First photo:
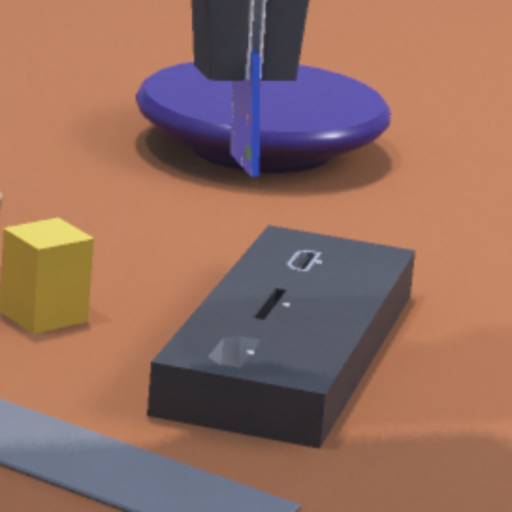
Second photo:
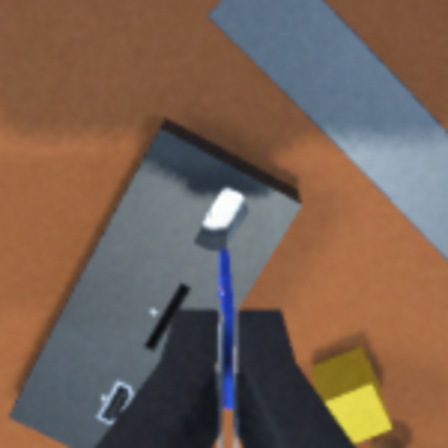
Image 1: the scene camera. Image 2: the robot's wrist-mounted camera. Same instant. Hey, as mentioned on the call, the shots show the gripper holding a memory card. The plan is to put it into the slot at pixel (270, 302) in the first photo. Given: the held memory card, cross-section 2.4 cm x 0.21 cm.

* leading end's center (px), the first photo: (244, 165)
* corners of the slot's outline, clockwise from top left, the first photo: (276, 286), (286, 288), (263, 319), (252, 317)
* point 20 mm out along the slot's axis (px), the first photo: (276, 237)
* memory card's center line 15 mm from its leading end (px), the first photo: (245, 110)
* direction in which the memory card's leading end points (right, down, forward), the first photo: [-0.03, 0.98, 0.18]
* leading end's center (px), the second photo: (224, 292)
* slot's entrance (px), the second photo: (167, 318)
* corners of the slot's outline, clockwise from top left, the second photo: (181, 284), (190, 288), (153, 350), (145, 346)
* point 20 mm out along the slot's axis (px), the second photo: (161, 347)
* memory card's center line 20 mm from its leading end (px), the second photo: (227, 334)
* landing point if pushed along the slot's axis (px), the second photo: (227, 222)
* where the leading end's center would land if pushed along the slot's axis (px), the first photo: (228, 350)

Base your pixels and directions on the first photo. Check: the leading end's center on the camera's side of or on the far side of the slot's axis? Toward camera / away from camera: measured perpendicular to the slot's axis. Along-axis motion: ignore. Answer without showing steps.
camera's side

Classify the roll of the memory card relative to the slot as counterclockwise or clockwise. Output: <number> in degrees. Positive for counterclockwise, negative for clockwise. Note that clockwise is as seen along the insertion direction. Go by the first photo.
29.3

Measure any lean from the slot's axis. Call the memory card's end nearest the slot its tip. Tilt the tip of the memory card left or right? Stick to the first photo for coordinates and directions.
Left

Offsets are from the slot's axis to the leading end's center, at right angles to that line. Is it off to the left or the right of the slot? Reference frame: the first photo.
left

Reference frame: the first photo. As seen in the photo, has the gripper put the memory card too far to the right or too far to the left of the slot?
It has put it too far to the left.

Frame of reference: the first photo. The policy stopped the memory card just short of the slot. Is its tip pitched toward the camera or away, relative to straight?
Its tip is pitched toward the camera.
